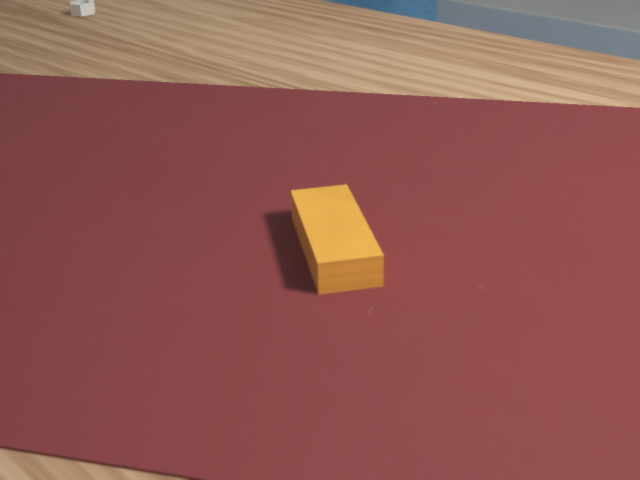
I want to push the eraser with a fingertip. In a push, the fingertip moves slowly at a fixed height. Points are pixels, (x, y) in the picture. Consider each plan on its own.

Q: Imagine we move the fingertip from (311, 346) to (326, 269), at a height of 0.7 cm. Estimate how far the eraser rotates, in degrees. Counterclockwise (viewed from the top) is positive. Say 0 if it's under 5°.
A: 0

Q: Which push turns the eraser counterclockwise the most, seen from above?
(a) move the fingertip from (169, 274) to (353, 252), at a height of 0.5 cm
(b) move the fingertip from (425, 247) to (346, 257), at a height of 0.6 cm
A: (a)

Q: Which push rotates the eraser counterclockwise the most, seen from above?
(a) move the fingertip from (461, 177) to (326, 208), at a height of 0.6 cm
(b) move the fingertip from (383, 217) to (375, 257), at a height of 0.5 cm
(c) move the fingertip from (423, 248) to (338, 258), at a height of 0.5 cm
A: (a)

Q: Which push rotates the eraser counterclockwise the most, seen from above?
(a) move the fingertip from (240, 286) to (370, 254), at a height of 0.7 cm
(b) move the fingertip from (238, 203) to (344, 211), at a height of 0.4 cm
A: (a)
